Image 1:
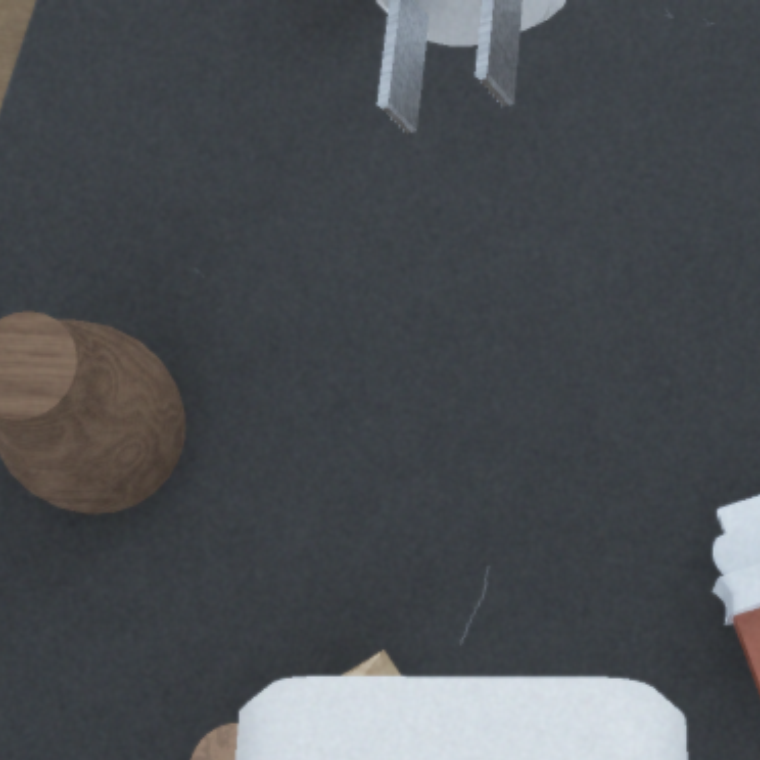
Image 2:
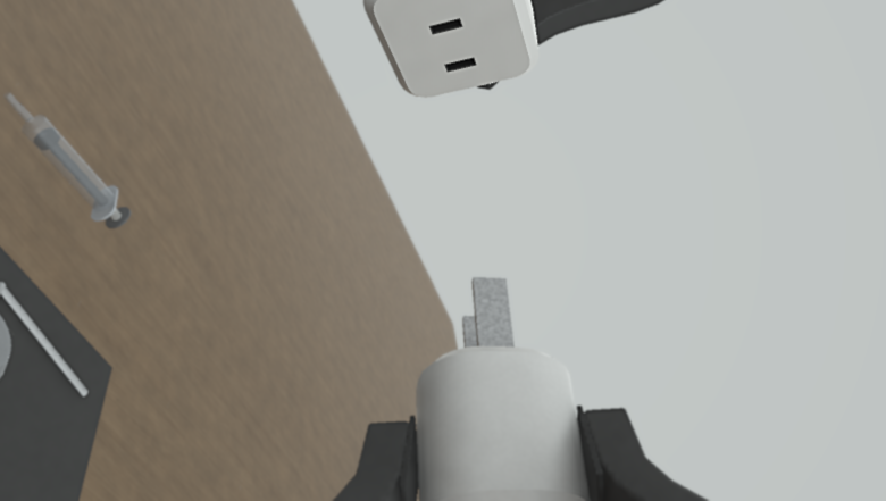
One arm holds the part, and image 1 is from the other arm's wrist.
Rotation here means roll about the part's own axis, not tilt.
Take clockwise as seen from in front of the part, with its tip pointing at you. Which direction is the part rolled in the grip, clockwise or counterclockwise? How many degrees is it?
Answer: counterclockwise, 12°
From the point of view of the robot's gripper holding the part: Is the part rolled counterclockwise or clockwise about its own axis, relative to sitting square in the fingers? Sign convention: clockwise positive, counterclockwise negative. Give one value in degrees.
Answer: 12
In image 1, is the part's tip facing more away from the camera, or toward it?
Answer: toward
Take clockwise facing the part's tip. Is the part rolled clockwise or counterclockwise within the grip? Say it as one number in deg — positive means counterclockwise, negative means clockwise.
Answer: 12
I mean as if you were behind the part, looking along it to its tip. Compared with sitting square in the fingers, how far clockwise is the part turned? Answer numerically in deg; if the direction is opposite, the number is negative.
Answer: 12
